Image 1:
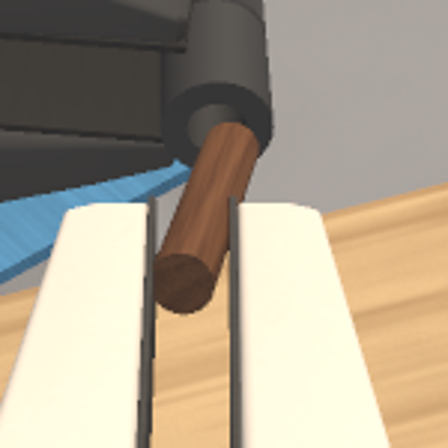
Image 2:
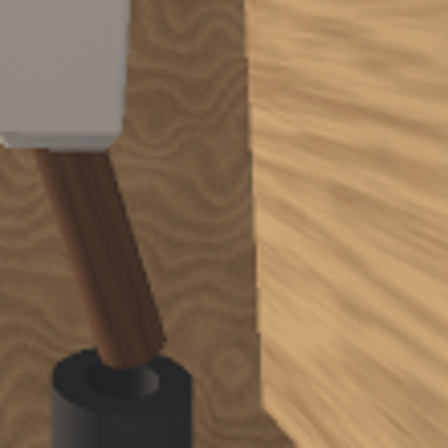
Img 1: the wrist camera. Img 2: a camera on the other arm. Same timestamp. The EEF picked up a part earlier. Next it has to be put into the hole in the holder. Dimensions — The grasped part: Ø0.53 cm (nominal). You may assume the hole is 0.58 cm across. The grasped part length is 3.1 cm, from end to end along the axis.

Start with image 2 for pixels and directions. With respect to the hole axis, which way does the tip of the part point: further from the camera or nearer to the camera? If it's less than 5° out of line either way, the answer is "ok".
Further
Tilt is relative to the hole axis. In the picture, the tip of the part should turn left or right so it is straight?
left
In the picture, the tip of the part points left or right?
right
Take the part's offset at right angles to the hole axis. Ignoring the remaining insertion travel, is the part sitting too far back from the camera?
Yes.
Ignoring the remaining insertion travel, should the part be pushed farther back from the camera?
No.
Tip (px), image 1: [230, 148]
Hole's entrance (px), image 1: [217, 128]
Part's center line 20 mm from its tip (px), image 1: [200, 231]
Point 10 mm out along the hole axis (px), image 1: [220, 194]
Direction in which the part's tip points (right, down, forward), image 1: [0.13, -0.32, 0.94]
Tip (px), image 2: [132, 344]
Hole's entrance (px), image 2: [121, 379]
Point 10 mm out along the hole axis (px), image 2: [123, 251]
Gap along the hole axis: 2 mm
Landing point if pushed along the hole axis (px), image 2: [132, 371]
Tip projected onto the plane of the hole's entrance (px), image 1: [230, 135]
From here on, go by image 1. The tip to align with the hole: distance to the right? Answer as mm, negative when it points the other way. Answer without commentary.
-1
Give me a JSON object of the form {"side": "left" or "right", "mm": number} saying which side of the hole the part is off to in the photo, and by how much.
{"side": "right", "mm": 1}
